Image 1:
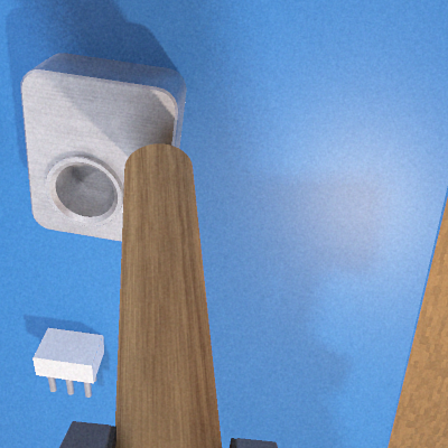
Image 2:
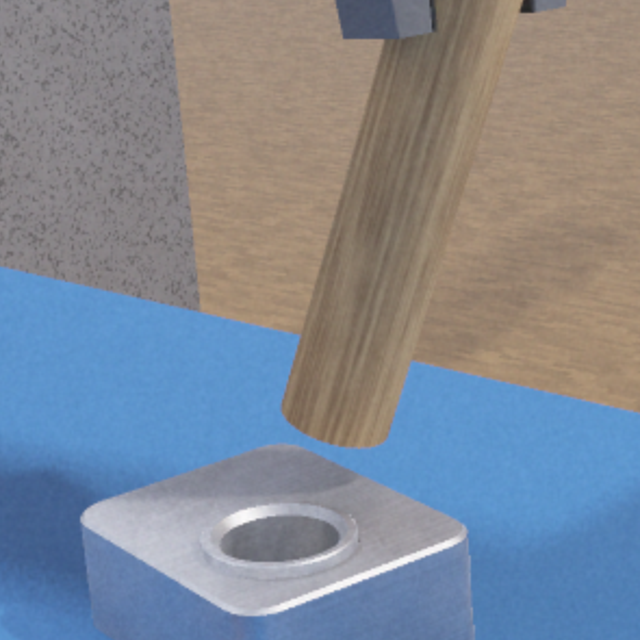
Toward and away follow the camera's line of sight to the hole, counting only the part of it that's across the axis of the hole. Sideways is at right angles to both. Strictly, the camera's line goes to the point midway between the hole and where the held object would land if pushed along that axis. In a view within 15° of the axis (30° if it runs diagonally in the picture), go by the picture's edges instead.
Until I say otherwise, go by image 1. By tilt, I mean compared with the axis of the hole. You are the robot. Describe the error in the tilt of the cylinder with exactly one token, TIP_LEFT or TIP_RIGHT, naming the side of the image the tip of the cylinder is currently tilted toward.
TIP_LEFT
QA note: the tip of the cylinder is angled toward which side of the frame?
Left
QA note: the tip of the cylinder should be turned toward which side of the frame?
Right
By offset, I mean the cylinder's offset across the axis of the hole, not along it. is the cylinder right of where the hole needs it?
yes
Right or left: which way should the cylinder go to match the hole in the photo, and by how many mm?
Left, 22.8 mm
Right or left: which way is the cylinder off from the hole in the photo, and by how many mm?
Right, 22.8 mm
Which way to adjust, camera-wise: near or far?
Far.
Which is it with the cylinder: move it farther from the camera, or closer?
Move it farther from the camera, 33.8 mm.
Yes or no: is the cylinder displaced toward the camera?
Yes
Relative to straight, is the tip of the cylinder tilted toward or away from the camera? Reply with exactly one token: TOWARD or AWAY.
TOWARD
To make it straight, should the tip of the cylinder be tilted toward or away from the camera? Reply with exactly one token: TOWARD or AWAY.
AWAY
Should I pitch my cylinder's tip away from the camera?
Yes.
